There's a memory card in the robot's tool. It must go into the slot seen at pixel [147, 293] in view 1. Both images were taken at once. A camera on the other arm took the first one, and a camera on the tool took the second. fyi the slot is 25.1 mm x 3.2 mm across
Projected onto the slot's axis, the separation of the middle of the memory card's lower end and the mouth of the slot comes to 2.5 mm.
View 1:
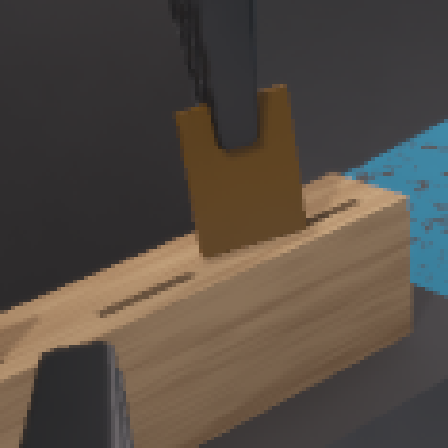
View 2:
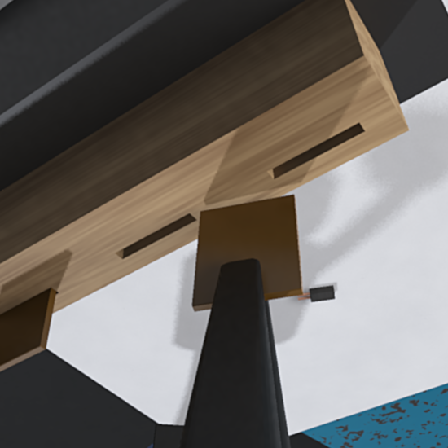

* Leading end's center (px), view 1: [254, 242]
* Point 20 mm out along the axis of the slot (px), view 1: [136, 204]
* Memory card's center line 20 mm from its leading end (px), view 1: [240, 154]
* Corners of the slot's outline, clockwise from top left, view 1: [93, 313], [189, 271], [199, 275], [102, 318]
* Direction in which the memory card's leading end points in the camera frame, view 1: [0.20, 0.91, 0.36]
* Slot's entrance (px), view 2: [155, 236]
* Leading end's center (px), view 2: [247, 205]
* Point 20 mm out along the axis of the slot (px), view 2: [152, 296]
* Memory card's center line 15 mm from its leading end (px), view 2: [247, 246]
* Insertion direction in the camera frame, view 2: [-0.07, -0.71, 0.70]
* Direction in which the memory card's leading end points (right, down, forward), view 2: [0.00, -0.66, 0.75]
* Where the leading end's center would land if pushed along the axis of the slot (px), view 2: [247, 198]
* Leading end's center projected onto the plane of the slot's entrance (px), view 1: [255, 253]
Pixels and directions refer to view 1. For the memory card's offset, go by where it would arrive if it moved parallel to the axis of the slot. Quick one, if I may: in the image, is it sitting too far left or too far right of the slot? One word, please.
right
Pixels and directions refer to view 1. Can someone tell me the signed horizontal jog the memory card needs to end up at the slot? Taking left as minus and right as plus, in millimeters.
-23.5 mm
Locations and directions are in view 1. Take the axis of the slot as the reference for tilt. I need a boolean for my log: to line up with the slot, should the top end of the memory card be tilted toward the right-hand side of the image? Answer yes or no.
yes
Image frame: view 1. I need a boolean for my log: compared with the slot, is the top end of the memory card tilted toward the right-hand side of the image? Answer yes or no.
no
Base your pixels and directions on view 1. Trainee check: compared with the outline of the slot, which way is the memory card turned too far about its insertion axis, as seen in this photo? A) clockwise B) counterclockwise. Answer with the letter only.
A
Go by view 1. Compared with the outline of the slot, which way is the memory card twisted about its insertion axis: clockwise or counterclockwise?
It's twisted clockwise.
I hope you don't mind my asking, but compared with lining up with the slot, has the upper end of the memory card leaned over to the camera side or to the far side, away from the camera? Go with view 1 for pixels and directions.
Far side
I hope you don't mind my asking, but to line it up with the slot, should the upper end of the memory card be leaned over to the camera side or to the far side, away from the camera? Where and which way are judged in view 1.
Camera side
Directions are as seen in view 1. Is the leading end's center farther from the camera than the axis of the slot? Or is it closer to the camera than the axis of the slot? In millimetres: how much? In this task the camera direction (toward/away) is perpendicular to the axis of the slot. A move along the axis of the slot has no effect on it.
Farther, 14.0 mm
